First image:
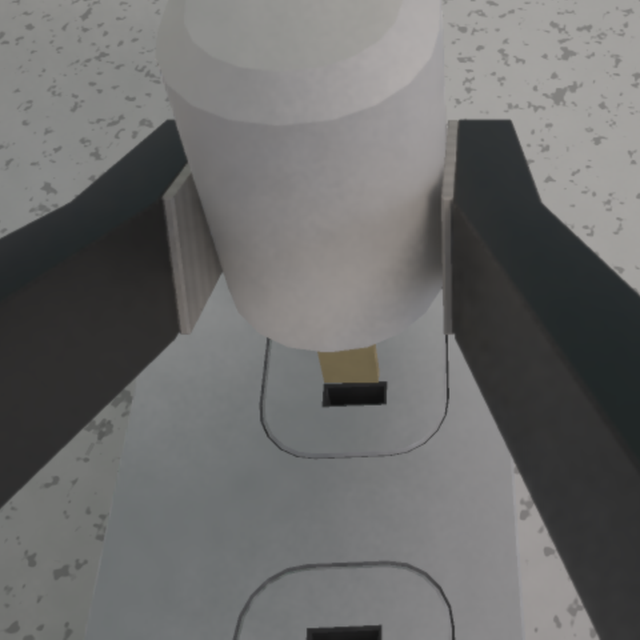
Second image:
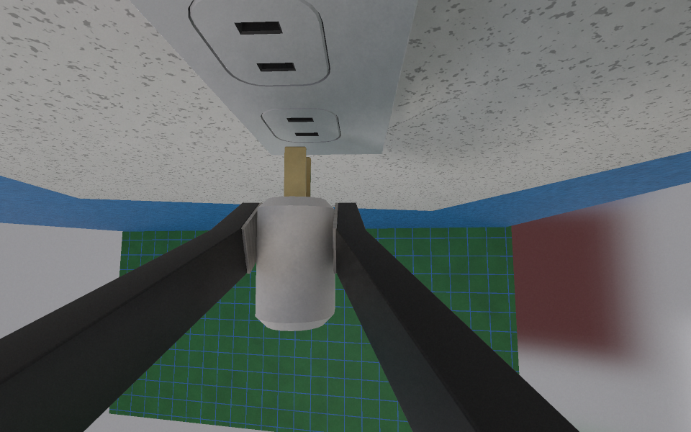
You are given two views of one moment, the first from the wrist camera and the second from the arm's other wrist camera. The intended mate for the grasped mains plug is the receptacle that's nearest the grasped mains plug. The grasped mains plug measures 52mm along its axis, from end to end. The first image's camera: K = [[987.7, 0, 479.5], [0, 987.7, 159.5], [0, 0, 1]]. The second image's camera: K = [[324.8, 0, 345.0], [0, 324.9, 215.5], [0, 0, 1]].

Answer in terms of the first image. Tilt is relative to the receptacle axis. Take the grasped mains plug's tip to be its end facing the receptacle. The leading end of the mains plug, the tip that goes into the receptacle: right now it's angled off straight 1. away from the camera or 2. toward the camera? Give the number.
2
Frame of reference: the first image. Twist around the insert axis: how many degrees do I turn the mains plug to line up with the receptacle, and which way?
2°, counterclockwise
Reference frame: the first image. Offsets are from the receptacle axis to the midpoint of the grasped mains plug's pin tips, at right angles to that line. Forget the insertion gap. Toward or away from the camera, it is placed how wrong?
Too much toward the camera
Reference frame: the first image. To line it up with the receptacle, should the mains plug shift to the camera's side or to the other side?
the other side
